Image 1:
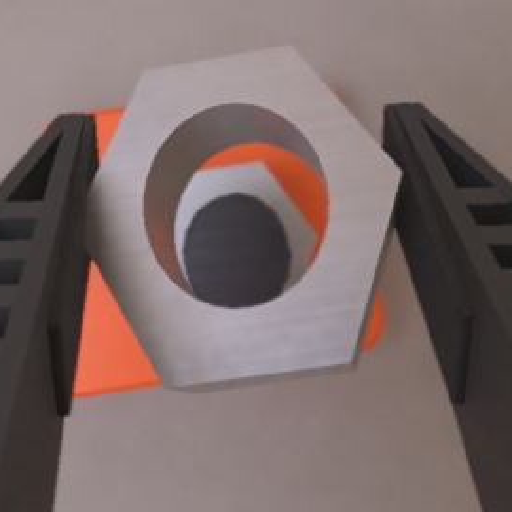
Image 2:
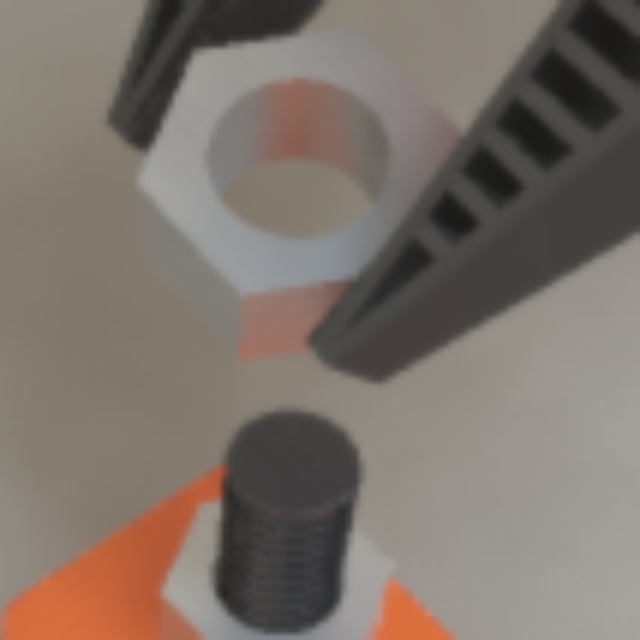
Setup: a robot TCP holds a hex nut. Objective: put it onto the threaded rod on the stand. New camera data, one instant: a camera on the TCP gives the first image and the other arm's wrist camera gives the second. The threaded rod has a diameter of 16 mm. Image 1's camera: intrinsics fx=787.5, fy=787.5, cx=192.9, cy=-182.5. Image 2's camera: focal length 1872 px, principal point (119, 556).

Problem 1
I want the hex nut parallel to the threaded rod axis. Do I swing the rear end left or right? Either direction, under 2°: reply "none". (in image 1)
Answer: Right
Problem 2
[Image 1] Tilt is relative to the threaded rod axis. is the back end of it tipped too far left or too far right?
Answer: left
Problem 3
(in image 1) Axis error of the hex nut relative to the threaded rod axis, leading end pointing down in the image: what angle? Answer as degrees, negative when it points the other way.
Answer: 10.0
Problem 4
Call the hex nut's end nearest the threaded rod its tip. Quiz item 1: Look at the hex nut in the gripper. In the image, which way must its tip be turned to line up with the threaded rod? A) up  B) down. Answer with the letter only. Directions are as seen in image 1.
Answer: A
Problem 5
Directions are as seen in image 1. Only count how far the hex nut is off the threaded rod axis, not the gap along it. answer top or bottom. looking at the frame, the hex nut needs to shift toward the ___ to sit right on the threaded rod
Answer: bottom
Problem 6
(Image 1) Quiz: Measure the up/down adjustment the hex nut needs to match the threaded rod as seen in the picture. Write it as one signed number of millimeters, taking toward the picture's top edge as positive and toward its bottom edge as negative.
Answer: -3.3 mm
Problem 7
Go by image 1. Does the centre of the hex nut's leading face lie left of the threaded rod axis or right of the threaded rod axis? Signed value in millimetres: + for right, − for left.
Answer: 0.6
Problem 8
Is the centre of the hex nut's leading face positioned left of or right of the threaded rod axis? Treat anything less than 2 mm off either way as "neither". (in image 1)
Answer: neither
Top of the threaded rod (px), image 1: (237, 253)
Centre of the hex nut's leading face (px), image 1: (254, 228)
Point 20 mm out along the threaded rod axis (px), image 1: (242, 258)
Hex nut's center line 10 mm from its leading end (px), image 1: (240, 207)
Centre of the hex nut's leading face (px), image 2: (293, 233)
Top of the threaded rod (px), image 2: (293, 460)
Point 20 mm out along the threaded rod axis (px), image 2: (309, 345)
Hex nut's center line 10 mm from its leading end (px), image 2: (297, 178)
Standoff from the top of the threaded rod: 37.9 mm
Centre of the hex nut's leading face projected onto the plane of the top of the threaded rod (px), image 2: (267, 468)
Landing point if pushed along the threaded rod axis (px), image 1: (240, 228)
